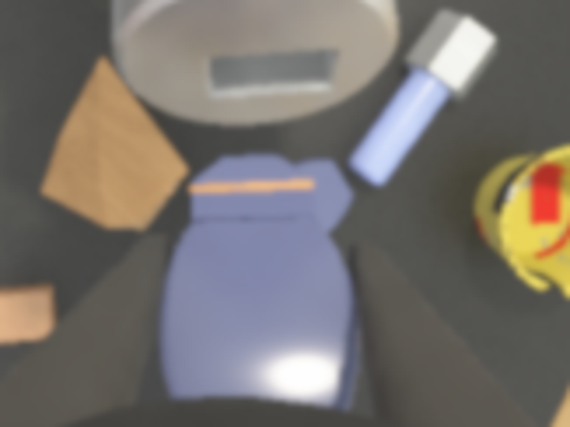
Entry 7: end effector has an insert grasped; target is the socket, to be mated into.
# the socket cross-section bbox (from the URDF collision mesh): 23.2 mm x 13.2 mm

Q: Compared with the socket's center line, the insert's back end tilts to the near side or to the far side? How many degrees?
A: 1 degree to the near side

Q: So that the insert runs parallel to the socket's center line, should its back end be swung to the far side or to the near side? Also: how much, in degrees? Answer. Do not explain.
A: 1 degree to the far side

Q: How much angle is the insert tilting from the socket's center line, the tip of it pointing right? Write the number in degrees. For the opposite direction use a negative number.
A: 1

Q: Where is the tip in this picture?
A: (250, 162)

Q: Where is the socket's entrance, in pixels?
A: (270, 74)

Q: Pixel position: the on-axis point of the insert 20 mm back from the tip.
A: (254, 263)

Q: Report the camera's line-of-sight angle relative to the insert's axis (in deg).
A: 64

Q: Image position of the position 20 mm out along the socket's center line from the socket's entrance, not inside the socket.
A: (279, 169)

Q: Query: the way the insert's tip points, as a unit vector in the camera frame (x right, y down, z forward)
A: [-0.01, -0.93, 0.37]

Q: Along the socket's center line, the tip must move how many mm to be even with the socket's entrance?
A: 17.4 mm

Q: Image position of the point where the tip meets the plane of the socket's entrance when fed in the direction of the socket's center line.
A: (244, 81)

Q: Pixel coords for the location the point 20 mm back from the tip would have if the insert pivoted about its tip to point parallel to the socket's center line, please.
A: (257, 264)
